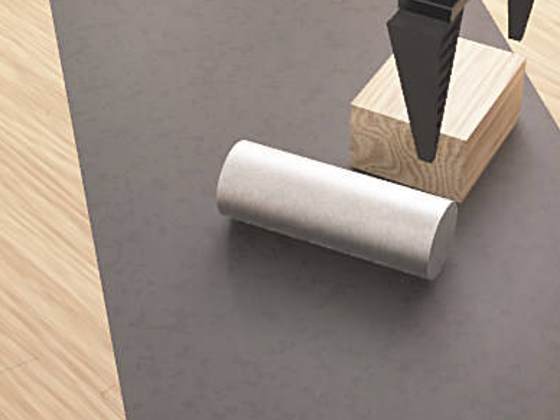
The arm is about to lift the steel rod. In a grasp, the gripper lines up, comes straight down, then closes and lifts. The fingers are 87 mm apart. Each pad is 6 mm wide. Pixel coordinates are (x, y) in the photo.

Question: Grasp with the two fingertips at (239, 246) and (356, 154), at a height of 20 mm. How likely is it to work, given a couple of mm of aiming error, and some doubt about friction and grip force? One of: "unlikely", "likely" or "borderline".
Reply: borderline
